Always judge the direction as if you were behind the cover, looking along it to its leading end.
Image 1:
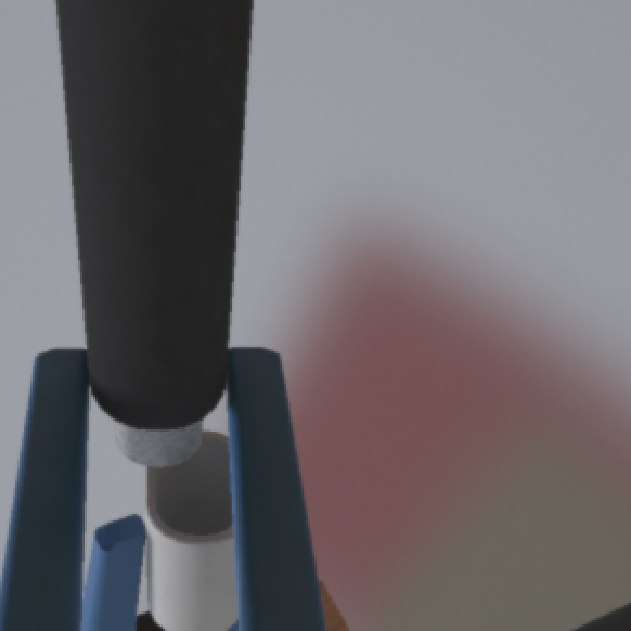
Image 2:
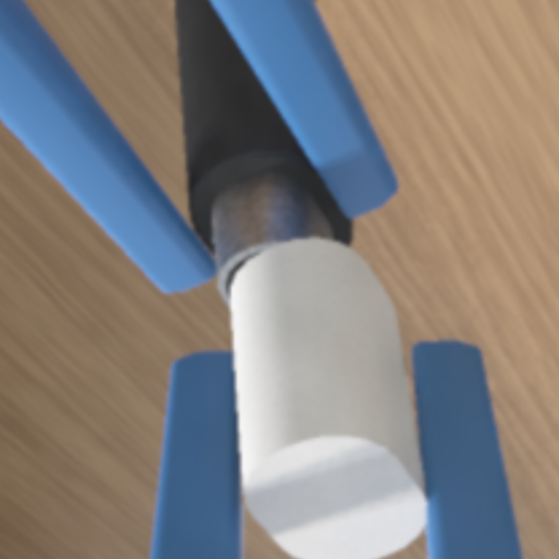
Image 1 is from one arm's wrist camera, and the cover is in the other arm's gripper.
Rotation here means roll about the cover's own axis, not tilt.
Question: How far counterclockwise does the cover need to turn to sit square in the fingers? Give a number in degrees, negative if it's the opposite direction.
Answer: -24.5
